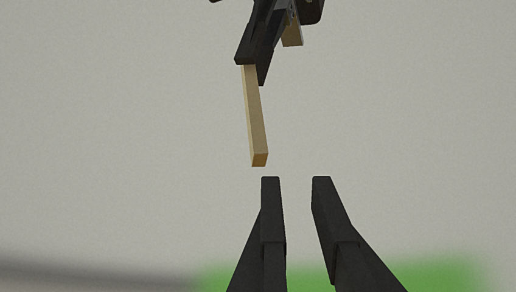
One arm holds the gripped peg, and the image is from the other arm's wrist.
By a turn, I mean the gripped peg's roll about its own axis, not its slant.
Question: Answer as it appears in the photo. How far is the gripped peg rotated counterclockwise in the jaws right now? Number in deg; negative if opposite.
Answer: -23

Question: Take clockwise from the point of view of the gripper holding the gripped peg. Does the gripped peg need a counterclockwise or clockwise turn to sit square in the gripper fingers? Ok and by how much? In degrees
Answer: Clockwise, 23°
